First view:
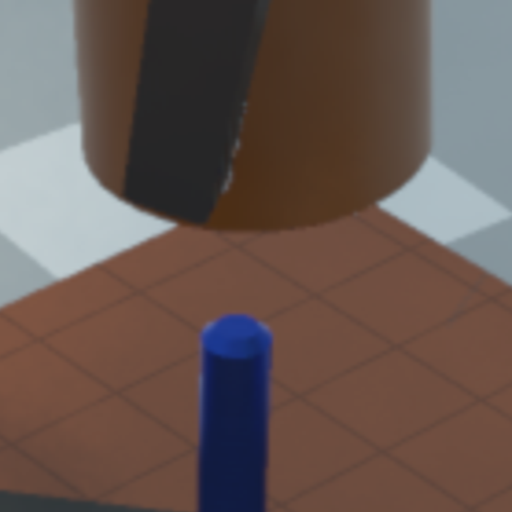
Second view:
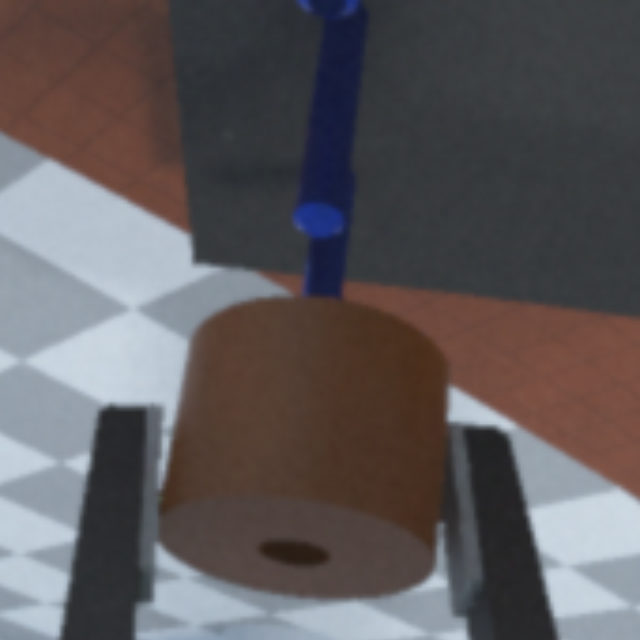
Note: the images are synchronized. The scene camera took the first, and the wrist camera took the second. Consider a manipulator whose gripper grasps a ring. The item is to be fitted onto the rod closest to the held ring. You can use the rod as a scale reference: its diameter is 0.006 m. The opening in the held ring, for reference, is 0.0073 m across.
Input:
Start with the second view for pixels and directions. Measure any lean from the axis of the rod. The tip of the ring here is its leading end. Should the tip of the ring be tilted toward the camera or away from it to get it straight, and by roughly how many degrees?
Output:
Away from the camera, 3.5°
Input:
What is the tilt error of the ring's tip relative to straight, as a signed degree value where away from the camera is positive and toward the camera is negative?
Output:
-3.5°
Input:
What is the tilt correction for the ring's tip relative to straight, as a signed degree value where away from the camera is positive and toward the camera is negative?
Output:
+3.5°
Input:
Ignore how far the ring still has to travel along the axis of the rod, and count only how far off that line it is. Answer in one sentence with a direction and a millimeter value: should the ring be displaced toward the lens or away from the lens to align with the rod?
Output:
It should be displaced 1.7 mm away from the lens.
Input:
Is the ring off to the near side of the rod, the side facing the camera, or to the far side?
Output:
near
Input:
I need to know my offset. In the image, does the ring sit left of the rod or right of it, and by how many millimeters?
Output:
Right of it, 2.3 mm
